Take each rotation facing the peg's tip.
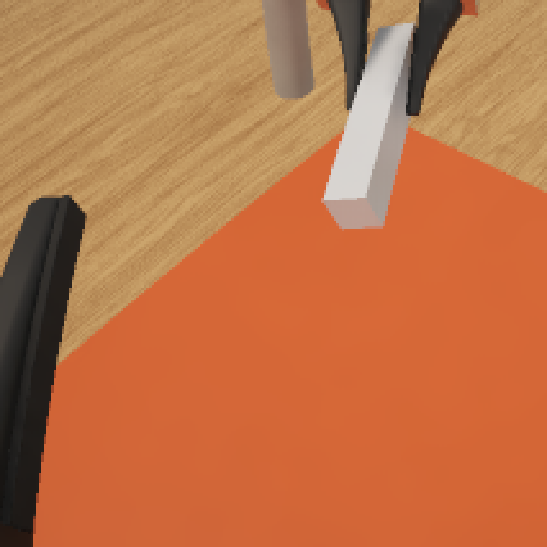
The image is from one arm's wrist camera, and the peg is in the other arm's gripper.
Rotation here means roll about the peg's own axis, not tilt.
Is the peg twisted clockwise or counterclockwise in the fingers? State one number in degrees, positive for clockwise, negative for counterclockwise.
-16
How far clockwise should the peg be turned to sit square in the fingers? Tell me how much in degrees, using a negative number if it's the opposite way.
16
